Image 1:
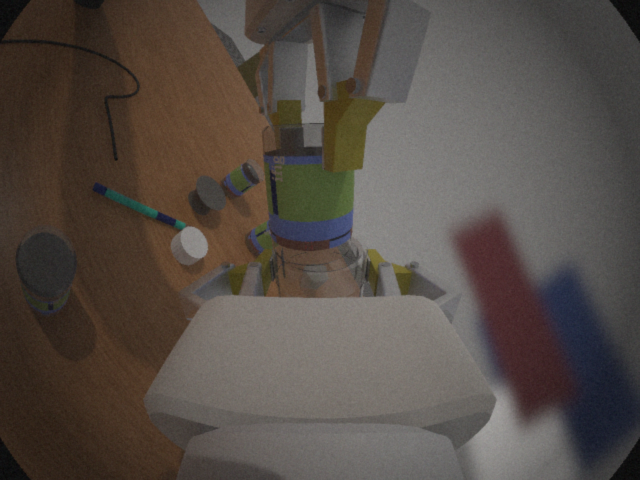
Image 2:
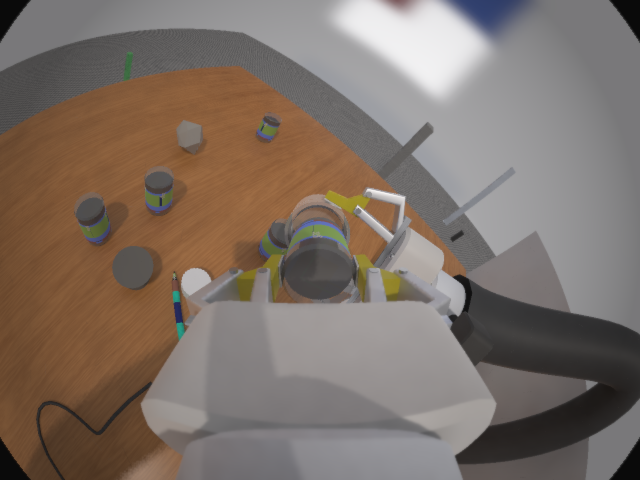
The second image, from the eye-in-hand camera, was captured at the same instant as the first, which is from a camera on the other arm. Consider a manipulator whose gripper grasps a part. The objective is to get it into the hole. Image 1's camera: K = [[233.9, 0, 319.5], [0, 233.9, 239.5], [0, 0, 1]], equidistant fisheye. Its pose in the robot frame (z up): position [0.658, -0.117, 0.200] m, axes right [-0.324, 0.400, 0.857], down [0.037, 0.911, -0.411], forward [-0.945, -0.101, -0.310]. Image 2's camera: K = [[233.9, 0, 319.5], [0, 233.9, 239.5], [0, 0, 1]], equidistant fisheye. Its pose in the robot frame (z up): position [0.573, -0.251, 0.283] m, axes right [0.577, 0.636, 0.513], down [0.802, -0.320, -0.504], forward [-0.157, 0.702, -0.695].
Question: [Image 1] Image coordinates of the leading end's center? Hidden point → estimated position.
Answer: (312, 246)

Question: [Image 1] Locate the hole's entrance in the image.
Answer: (320, 247)

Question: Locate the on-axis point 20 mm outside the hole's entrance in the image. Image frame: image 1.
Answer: (320, 211)

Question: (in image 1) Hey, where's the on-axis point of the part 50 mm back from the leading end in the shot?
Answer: (308, 145)

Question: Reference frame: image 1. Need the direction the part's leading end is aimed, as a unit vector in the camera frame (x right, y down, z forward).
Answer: [0.02, 0.88, 0.47]

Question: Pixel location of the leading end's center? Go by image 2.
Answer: (318, 242)

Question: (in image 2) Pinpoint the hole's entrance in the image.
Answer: (317, 234)

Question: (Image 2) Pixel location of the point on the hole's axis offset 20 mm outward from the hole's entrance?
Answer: (316, 243)

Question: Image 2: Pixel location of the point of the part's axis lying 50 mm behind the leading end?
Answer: (318, 272)

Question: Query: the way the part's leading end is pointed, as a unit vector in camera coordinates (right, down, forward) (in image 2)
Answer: [-0.01, -0.33, 0.94]

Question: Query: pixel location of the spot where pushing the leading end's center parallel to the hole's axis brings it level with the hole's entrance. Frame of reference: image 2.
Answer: (318, 241)

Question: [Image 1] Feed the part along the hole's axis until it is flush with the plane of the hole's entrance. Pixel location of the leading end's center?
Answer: (312, 250)

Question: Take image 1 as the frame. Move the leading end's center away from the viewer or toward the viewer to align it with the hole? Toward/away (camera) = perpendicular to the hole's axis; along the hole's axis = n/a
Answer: Away

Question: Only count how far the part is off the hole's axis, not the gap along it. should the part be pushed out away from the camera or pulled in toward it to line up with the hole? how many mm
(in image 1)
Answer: pushed out away from the camera, 3.4 mm

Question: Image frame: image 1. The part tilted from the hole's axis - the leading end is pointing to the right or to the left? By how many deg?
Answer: Right, 1°

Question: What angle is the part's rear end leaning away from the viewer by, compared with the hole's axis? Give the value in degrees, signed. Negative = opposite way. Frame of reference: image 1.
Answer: -1

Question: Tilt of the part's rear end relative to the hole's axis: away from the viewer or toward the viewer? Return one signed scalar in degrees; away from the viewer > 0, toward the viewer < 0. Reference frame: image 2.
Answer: 1
